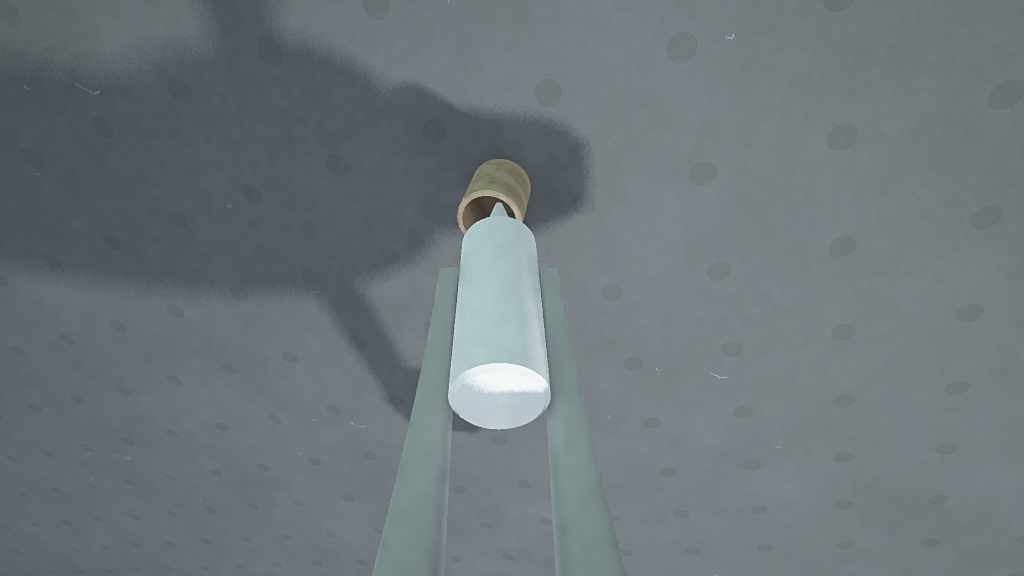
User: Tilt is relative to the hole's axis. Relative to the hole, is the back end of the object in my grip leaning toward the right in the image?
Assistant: Yes
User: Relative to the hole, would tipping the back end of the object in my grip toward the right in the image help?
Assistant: No
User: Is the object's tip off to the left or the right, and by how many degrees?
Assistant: The left, 10°
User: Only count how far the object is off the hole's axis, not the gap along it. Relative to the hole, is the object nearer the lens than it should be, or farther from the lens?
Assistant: Nearer
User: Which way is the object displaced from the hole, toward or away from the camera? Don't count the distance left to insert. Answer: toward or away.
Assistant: toward
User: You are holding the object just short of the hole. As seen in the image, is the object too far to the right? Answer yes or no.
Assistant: Yes
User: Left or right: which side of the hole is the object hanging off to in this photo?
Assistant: right
